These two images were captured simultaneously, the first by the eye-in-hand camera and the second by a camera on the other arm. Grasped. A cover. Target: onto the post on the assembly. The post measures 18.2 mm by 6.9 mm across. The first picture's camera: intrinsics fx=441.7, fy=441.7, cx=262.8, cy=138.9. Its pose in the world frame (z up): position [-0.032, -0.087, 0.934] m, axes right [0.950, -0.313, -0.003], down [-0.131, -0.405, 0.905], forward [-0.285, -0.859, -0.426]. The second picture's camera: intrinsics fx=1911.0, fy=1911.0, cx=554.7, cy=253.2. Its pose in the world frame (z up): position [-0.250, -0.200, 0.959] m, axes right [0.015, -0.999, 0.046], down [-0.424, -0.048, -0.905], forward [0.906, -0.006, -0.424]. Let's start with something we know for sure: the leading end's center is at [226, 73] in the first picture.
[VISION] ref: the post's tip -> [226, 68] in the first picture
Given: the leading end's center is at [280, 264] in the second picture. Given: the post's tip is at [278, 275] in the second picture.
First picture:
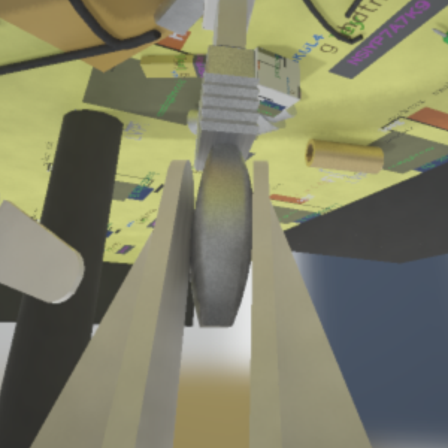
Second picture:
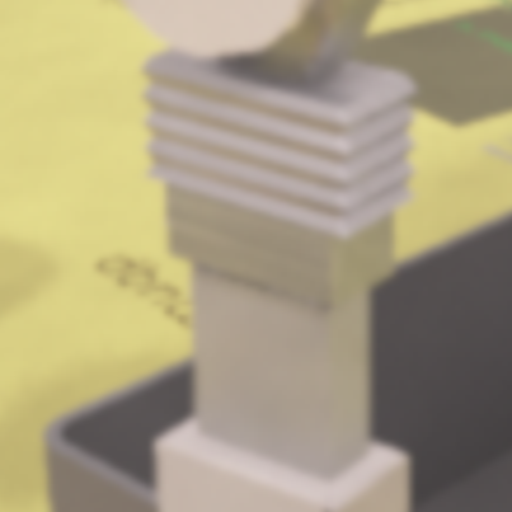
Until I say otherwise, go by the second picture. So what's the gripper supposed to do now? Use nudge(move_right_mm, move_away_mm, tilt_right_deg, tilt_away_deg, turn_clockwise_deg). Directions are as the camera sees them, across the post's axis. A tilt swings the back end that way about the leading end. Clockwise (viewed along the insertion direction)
nudge(-0.2, 0.0, 0, 0, 0)
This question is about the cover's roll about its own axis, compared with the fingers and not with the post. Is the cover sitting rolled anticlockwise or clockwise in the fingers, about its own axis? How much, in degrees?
9.6° clockwise
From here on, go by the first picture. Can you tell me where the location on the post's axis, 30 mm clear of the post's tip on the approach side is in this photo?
[221, 181]
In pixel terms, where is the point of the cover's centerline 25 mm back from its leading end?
[222, 166]
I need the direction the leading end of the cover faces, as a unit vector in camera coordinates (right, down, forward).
[0.00, -0.91, 0.42]
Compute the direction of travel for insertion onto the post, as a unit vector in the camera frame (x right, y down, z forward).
[0.00, -0.90, 0.43]
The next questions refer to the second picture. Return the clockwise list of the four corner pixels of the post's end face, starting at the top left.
[190, 265], [231, 243], [368, 286], [329, 310]
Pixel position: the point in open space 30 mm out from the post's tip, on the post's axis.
[274, 1]
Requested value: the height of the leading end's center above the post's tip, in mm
1.4
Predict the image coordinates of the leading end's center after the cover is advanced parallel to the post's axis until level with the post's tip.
[280, 275]
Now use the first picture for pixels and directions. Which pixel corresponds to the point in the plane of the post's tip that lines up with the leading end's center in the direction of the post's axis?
[226, 68]
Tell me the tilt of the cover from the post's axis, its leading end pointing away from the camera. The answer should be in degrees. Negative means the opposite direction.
-0.3
